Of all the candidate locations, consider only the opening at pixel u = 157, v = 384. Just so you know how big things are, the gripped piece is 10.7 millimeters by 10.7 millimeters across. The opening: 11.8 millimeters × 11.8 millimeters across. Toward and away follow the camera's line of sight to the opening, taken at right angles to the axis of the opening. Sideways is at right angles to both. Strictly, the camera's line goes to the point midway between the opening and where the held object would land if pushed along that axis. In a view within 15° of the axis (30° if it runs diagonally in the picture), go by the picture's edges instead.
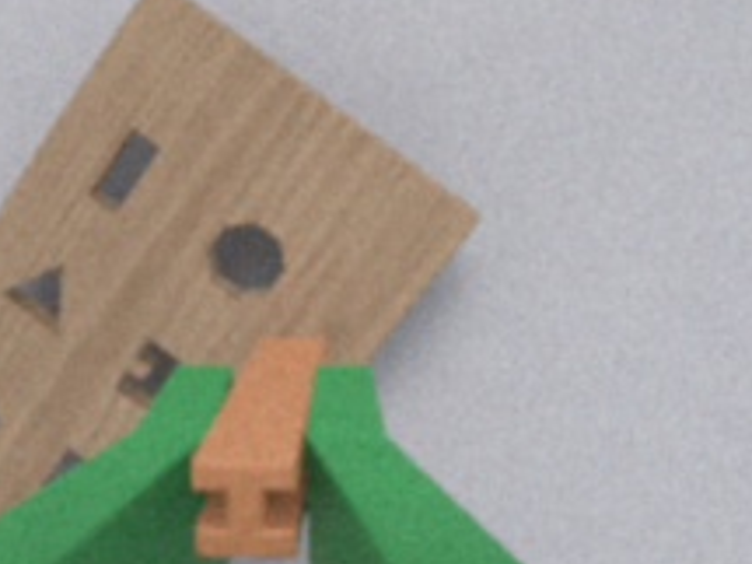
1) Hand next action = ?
Swing the gripped piece's tail end 6 deg to the far side, pivoting on its tip. Twist it 37 deg clockwise, as seen from its tail end. Shift the gripped piece 20.2 mm left and 15.0 mm to the far side. Then guide it straight in.
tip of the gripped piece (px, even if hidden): (294, 367)
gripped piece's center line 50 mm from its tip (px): (266, 449)
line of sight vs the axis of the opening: 23 deg
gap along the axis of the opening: 1.9 mm
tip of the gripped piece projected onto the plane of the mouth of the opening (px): (295, 363)
